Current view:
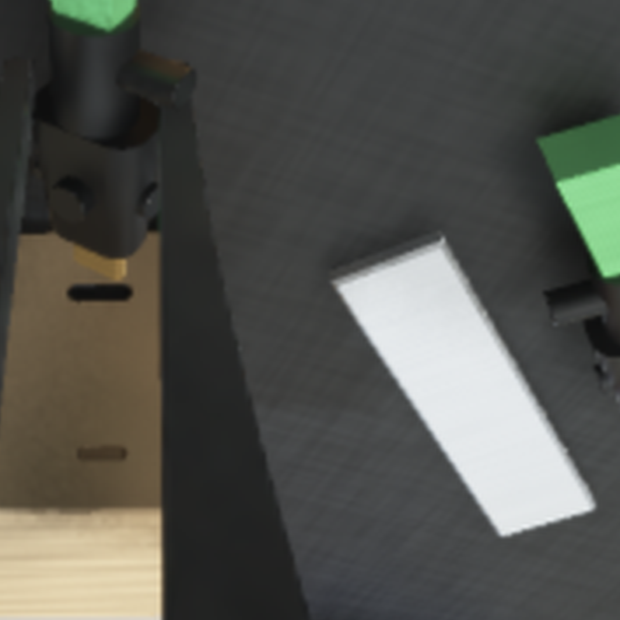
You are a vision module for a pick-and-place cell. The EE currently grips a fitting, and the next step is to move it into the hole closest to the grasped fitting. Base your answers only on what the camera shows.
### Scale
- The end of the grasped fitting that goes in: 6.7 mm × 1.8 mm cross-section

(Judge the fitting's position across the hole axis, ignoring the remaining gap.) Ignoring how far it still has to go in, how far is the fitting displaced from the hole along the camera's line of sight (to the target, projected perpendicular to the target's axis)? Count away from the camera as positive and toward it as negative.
-2 mm

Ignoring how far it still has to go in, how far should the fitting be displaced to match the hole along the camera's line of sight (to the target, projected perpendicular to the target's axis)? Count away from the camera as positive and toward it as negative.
+2 mm

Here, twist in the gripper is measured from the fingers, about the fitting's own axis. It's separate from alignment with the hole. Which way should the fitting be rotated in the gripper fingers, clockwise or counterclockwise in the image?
Counterclockwise

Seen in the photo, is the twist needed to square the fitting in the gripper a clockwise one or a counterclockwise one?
It's a counterclockwise twist.

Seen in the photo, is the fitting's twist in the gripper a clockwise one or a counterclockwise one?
It's a clockwise twist.

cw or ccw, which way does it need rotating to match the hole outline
ccw
